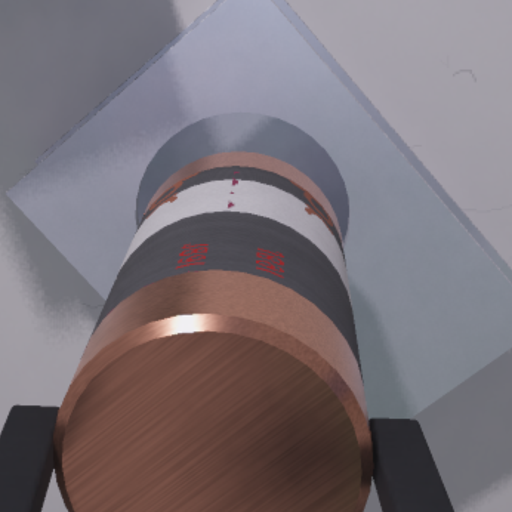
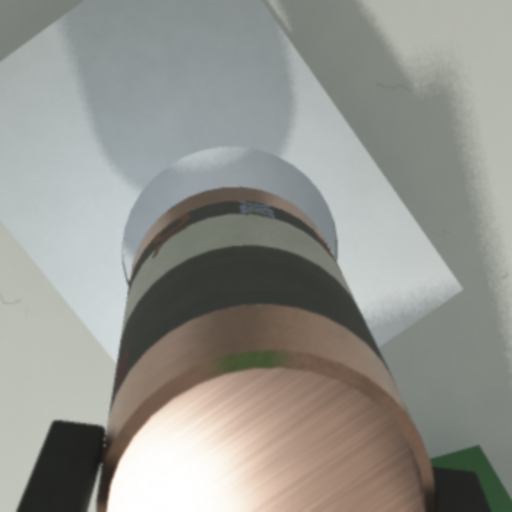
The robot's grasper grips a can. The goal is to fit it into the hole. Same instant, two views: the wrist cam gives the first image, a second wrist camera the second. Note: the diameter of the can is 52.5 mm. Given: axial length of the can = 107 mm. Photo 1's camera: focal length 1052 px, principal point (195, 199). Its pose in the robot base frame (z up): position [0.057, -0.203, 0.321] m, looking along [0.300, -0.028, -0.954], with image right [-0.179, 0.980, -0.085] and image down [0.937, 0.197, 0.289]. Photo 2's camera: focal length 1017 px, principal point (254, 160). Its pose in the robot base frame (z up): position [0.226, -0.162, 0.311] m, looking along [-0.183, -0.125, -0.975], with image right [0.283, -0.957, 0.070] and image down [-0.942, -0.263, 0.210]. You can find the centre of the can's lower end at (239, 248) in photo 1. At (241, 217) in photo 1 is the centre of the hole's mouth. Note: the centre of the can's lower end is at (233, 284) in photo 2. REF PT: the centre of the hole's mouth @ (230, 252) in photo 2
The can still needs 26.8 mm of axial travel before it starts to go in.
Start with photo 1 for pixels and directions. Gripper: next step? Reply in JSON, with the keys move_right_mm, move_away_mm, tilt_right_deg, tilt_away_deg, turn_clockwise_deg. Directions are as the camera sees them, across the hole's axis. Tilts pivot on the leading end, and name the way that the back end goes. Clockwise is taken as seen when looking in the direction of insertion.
{"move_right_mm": -0.5, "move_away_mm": 0.4, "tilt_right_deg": 0, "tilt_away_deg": 0, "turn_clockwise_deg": 0}
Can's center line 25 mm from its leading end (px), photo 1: (235, 283)
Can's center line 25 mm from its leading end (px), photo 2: (238, 320)
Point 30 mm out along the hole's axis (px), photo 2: (236, 288)
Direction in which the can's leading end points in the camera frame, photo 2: [-0.07, -0.21, 0.98]
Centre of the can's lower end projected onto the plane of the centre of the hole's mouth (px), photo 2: (228, 253)
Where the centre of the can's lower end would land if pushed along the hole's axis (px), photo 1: (243, 216)
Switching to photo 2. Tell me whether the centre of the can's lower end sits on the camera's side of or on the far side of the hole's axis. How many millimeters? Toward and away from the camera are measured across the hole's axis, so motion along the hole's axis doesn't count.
0.1 mm to the far side
